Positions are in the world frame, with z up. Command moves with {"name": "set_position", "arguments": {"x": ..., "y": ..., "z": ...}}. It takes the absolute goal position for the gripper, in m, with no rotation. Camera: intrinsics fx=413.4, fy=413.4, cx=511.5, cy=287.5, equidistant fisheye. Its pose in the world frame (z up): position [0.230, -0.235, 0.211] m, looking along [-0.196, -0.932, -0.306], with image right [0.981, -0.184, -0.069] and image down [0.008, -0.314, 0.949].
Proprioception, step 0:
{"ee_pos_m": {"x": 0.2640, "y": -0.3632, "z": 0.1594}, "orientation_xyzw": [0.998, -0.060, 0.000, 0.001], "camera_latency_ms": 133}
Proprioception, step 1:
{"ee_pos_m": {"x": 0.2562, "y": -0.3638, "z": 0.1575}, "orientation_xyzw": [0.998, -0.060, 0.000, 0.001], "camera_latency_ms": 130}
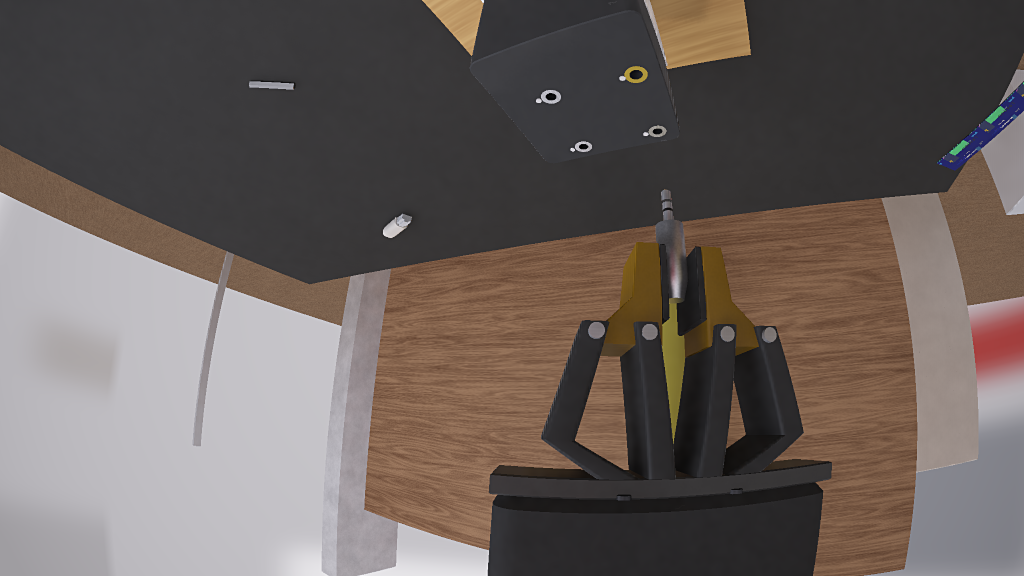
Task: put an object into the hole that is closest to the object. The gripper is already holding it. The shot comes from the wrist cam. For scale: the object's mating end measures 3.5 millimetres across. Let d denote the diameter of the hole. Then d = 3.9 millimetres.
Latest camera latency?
130 ms
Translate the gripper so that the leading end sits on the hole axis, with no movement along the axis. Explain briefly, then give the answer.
Now at {"x": 0.2562, "y": -0.3638, "z": 0.1575}
Move by {"x": -0.0001, "y": 0.0002, "z": 0.0000}
x: 0.2562 - 0.0001 = 0.2561
y: -0.3638 + 0.0002 = -0.3636
z: 0.1575 + 0.0000 = 0.1575
Answer: {"name": "set_position", "arguments": {"x": 0.2561, "y": -0.3636, "z": 0.1575}}
